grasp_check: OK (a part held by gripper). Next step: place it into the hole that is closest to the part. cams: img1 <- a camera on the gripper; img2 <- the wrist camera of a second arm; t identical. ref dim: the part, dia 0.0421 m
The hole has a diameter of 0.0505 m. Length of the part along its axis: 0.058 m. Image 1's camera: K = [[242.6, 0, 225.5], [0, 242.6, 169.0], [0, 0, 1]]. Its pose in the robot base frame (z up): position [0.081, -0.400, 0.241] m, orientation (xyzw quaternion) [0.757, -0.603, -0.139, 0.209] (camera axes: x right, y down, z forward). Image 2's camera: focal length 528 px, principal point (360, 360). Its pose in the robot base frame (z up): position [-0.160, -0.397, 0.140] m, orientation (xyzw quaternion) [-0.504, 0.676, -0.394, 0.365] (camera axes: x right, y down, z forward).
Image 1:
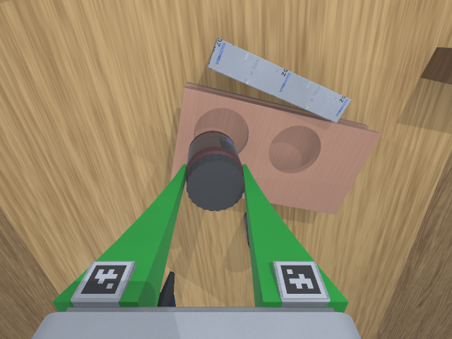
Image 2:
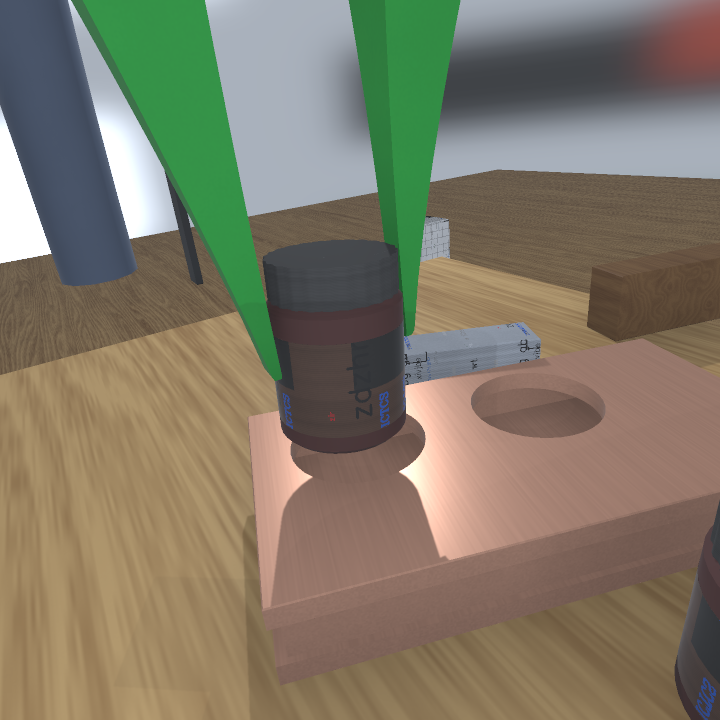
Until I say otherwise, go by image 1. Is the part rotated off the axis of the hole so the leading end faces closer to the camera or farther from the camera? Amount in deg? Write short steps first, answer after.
If it were straight, the part would be seen about 25° from end-on
It's seen about 24° from end-on
Its tail end leans 25 - 24 = 1° closer to the camera, so its leading end points farther from the camera
So: Farther, 1°
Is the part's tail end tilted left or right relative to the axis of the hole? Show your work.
Leading end at (212, 152)
50 mm back along its center line: (215, 181)
If it were straight, that would be at (212, 182)
The difference has a component of 3.5 px right
At about 1.42 px/mm, that's 3.5 / 1.42 = 2.5 mm
Its tail end leans asin(2.5 / 50) = 3° that way, so its leading end points left
So: Right
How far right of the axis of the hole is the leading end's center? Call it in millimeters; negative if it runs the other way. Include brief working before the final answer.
Leading end at (212, 152), hole at (221, 135)
Gap along the axis ≈ 16.0 mm
Pushed straight in, it lands at (212, 145)
Its miss has a component of 9.0 px left
Scale that way ≈ 1.07 px/mm
Offset = 9.0 / 1.07 = 8.4 mm
So: -8.4
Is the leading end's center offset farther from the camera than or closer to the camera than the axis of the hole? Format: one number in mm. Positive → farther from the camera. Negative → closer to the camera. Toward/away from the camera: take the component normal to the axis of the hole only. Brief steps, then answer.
Image 1: leading end at (212, 152), hole at (221, 135)
Image 2: leading end at (344, 422), hole at (357, 440)
Let g be the gap along the axis, d the offset away from image 1's camera, and s the offset to the right in image 1
s ≈ -8.4 mm
In image 1 it looks 14.6 mm out along the axis: 0.36 g + 0.93 d + 0.05 s = 14.6
In image 2 it looks 6.4 mm out along the axis: 0.83 g - 0.51 d + 0.21 s = 6.4
Solving: g = 16.0 mm, d = 10.0 mm
So: 10.0
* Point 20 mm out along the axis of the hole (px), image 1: (222, 143)
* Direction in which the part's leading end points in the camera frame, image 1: [-0.09, -0.47, 0.88]
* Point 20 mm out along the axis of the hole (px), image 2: (352, 393)
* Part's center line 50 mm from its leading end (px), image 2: (332, 278)
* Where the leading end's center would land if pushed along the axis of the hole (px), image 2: (349, 461)
